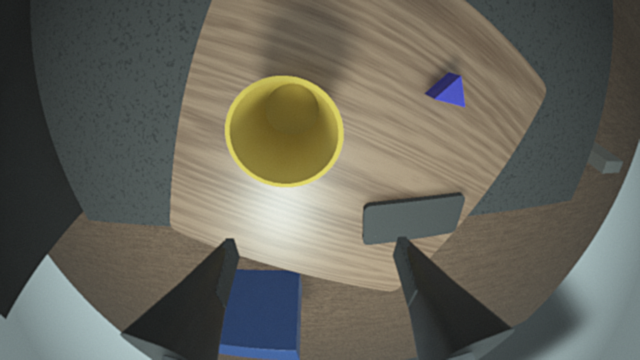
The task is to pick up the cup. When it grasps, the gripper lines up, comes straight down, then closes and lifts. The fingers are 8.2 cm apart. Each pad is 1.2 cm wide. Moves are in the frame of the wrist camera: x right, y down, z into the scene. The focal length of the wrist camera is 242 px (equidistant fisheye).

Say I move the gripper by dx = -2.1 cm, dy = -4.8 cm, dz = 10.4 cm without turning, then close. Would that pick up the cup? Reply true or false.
false

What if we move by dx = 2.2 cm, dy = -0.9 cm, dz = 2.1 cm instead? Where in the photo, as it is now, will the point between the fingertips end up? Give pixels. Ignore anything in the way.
(353, 224)

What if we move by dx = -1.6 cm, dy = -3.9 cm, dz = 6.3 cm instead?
(295, 174)

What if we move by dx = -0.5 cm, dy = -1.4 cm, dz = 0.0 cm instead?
(306, 222)

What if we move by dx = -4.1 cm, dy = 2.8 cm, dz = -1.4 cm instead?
(233, 305)

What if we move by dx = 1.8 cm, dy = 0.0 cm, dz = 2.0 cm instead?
(347, 239)

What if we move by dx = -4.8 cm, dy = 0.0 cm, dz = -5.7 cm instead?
(165, 287)

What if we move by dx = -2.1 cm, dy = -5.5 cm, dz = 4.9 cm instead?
(287, 150)

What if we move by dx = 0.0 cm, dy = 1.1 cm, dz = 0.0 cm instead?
(315, 268)
